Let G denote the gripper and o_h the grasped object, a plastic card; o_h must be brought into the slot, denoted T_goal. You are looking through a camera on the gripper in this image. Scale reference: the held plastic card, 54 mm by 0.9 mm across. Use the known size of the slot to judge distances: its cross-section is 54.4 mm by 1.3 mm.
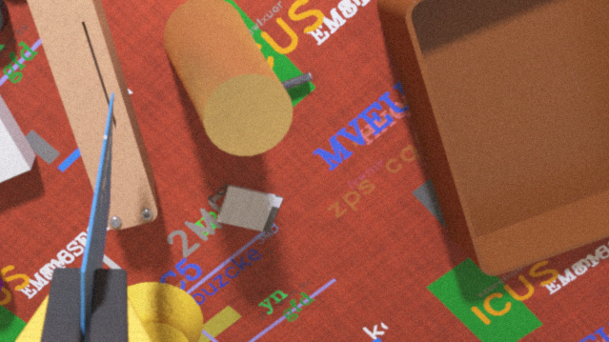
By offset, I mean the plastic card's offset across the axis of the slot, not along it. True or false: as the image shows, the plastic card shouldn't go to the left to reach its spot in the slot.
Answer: False
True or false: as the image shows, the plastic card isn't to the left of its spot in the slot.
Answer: True
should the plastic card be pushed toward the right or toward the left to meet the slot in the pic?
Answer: toward the left
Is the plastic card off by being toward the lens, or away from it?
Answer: Away from the lens, 18 mm.
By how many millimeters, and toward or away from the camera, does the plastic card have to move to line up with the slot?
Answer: 18 mm toward the camera.
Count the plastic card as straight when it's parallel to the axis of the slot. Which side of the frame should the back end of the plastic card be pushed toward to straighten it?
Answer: Right
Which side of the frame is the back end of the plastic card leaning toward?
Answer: Left
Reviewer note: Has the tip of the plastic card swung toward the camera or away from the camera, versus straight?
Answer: The tip has swung 8° toward the camera.
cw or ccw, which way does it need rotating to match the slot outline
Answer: ccw
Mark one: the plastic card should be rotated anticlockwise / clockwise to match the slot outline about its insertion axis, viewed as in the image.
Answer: anticlockwise
